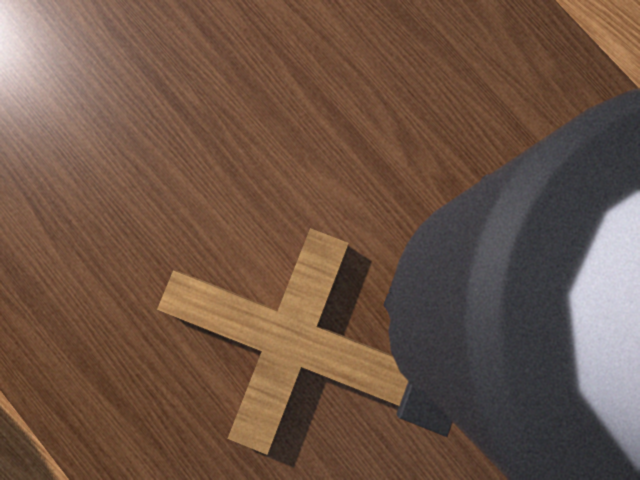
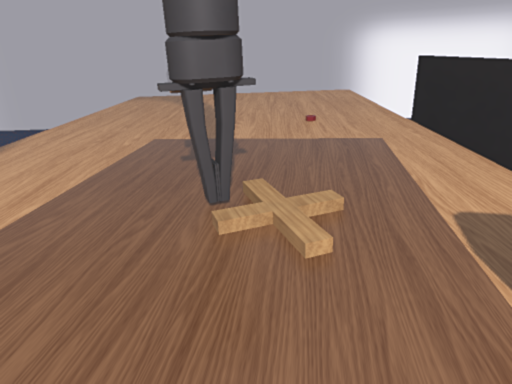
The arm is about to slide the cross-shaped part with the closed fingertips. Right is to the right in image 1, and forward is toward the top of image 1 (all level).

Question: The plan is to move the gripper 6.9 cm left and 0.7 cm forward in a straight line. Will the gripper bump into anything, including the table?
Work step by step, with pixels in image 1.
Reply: Path of the gripper's tip: (408, 296) to (285, 284)
Height above the table: 0.7 cm to 0.7 cm
After 3.2 cm, a finger hits the cross-shaped part at (332, 284).
Answer: Yes
